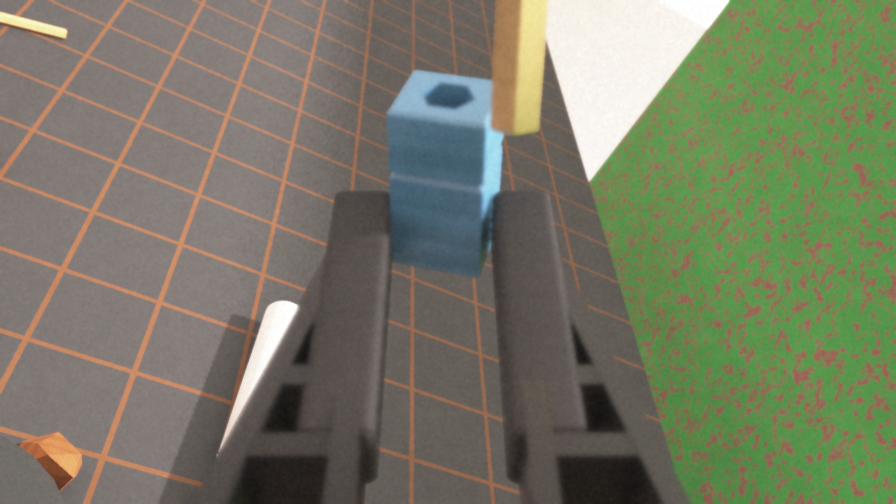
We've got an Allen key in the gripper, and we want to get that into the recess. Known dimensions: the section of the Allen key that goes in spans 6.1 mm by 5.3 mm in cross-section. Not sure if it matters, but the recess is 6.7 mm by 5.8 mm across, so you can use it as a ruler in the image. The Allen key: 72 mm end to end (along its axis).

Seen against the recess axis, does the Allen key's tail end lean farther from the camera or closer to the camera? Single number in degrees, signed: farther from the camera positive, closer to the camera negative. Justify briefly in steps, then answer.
If it were straight, the Allen key would be seen about 59° from end-on
It's seen about 71° from end-on
Its tail end leans 71 - 59 = 12° farther from the camera, so its tip points closer to the camera
=> 12
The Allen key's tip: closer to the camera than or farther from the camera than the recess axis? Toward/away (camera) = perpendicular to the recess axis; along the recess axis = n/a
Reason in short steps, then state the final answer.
Tip at (514, 128), recess at (448, 95)
Gap along the axis ≈ 0.7 mm
Pushed straight in, it lands at (513, 133)
Its miss has a component of 35.9 px closer to the camera
Scale that way ≈ 4.48 px/mm
Offset = 35.9 / 4.48 = 8.0 mm
=> Closer
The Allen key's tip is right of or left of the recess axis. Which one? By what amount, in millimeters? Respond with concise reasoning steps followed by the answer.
Tip at (514, 128), recess at (448, 95)
Gap along the axis ≈ 0.7 mm
Pushed straight in, it lands at (513, 133)
Its miss has a component of 67.1 px right
Scale that way ≈ 8.72 px/mm
Offset = 67.1 / 8.72 = 7.7 mm
=> 7.7 mm right
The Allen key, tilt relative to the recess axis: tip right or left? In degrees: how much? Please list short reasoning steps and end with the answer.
Tip at (514, 128)
10 mm back along its center line: (519, 36)
If it were straight, that would be at (520, 44)
The difference has a component of 0.0 px left
At about 9.69 px/mm, that's 0.0 / 9.69 = 0.0 mm
Its tail end leans asin(0.0 / 10) = 0° that way
=> 0 deg
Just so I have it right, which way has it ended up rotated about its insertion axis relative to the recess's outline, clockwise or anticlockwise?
Clockwise
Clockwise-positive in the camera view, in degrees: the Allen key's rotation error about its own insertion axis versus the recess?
20°
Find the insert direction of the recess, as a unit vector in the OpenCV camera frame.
[-0.01, 0.77, 0.64]
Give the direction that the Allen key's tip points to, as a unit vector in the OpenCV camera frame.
[-0.02, 0.89, 0.46]
